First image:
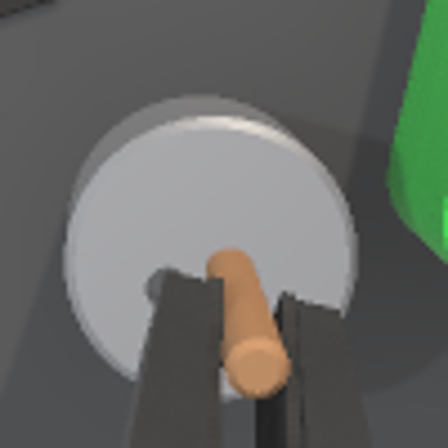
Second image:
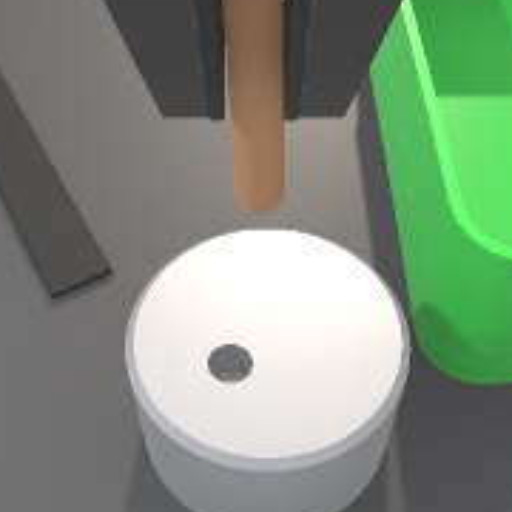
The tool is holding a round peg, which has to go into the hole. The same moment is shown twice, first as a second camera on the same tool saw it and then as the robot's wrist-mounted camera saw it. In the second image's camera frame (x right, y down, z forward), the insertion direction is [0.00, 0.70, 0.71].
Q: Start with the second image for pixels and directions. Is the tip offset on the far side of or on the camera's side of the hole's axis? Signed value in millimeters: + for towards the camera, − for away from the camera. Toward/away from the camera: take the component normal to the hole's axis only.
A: -11.7

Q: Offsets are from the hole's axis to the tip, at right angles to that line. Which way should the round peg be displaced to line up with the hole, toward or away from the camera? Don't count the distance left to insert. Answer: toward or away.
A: toward

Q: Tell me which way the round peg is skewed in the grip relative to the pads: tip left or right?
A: Right

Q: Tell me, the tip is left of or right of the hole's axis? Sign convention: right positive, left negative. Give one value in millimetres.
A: +5.3

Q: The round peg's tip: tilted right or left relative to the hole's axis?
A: Right
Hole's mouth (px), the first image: (167, 289)
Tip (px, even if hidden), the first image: (229, 270)
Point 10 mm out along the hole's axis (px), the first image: (171, 304)
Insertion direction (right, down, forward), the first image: [-0.09, -0.33, 0.94]
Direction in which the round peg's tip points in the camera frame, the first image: [-0.06, -0.33, 0.94]
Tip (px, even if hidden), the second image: (260, 198)
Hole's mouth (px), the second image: (230, 363)
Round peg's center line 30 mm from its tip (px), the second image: (254, 47)
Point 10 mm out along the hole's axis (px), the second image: (228, 333)
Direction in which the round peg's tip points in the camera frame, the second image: [0.03, 0.69, 0.72]
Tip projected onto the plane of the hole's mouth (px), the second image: (259, 306)
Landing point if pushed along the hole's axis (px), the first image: (212, 229)
